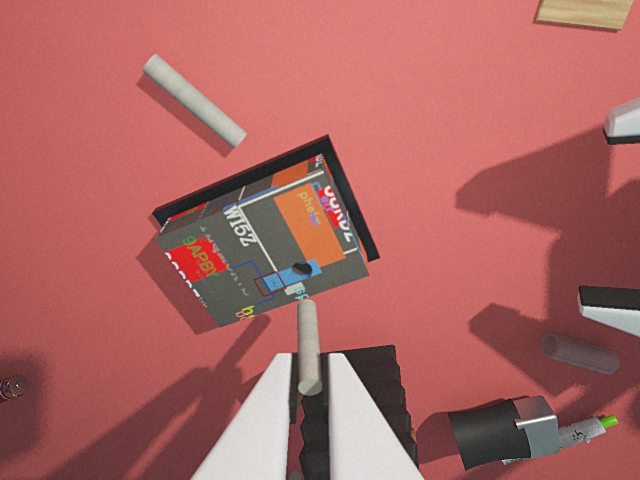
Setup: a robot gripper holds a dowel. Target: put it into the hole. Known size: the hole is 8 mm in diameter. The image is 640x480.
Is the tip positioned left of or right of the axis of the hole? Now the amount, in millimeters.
right, 2 mm
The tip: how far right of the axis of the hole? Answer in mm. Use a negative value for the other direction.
2
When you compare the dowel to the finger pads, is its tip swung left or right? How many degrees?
left, 3°
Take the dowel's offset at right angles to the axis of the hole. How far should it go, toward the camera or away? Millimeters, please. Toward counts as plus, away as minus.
+12 mm
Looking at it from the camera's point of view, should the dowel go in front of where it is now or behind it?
front
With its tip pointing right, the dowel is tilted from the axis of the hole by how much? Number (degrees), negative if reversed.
-3
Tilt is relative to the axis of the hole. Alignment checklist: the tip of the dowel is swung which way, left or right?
left
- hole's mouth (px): (301, 270)
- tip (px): (306, 307)
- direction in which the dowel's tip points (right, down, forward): [-0.06, -0.51, 0.86]
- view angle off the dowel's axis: 40°
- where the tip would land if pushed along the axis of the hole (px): (306, 297)
